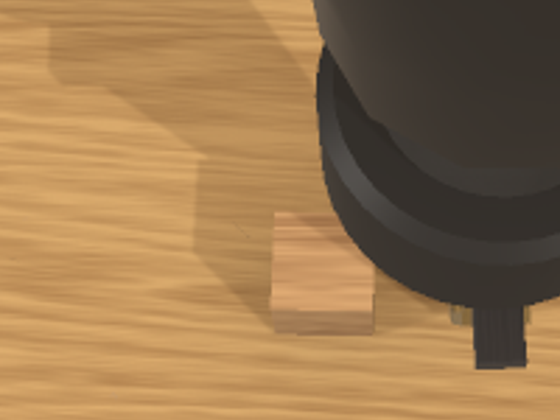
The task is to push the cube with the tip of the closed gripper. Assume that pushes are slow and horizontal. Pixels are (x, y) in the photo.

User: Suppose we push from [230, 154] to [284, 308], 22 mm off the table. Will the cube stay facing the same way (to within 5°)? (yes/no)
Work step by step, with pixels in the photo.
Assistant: In the photo, it goes mostly down.
The center of mass is at [324, 275]. Projected to the push's height, it's at [323, 267].
The push's line passes left of the center of mass.
Pushing down, left of the center of mass, turns it counterclockwise.
Answer: no
